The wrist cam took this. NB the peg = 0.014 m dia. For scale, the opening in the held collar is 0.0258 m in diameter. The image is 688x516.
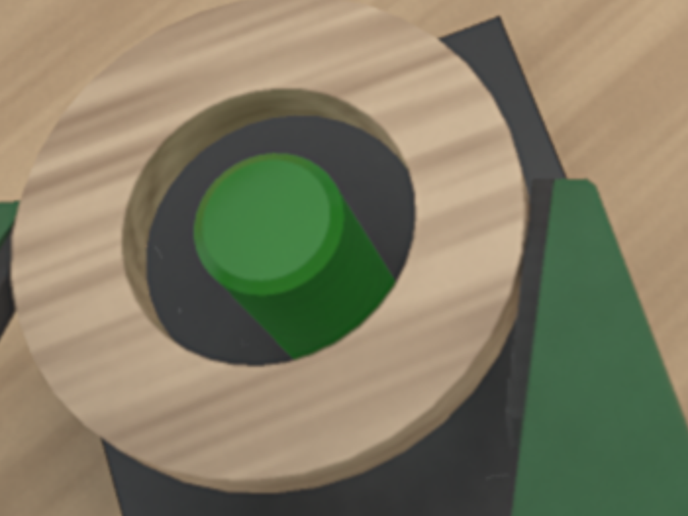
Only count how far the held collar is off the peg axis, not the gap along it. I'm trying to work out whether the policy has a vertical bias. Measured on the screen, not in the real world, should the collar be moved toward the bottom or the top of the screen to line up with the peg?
Top
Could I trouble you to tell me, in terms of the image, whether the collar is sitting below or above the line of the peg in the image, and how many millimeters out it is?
Below, 3.1 mm
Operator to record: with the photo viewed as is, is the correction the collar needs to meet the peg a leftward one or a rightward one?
Leftward
